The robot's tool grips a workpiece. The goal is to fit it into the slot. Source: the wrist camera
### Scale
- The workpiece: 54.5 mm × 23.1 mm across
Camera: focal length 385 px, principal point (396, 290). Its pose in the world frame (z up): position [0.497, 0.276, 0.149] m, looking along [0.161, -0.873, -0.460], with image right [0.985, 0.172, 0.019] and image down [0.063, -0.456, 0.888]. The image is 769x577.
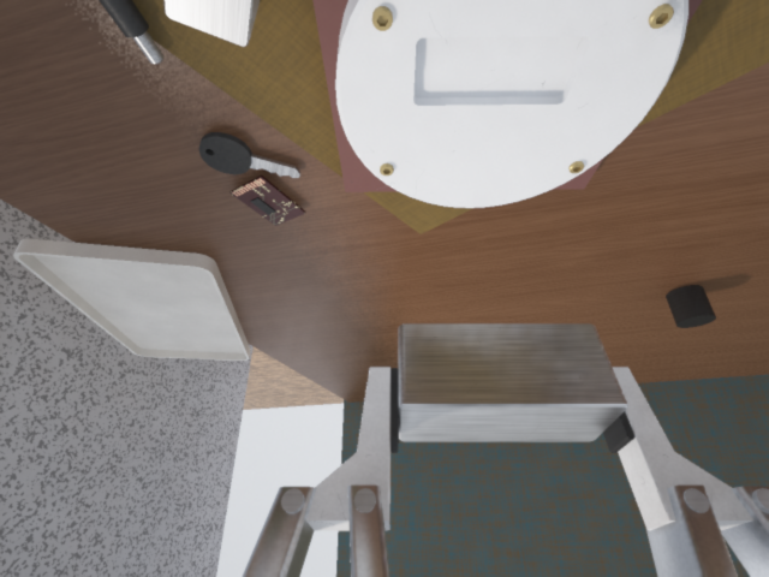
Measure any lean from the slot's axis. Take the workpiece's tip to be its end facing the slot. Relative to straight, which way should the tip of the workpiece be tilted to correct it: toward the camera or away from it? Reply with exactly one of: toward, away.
toward
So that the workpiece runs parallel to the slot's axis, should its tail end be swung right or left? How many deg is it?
Left, 3.5°
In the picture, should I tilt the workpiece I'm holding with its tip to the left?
No
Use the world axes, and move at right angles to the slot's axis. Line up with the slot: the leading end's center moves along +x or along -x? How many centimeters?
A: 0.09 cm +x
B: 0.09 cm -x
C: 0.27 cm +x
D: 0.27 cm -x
C
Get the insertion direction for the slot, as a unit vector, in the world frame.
[0.00, 0.00, -1.00]
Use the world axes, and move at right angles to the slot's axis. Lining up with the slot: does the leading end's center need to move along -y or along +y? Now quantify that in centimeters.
+y, 2.84 cm
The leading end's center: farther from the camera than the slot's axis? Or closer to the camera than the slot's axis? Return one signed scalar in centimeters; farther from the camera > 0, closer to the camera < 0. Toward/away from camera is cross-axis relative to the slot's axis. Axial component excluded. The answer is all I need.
2.37
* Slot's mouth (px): (496, 73)
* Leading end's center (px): (489, 345)
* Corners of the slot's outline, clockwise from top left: (416, 37), (593, 36), (563, 104), (413, 105)
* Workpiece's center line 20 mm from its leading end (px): (502, 409)
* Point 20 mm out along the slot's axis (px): (504, 113)
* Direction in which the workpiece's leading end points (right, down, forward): [0.00, -0.75, 0.66]
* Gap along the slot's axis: 8.66 cm
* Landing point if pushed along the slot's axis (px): (461, 139)
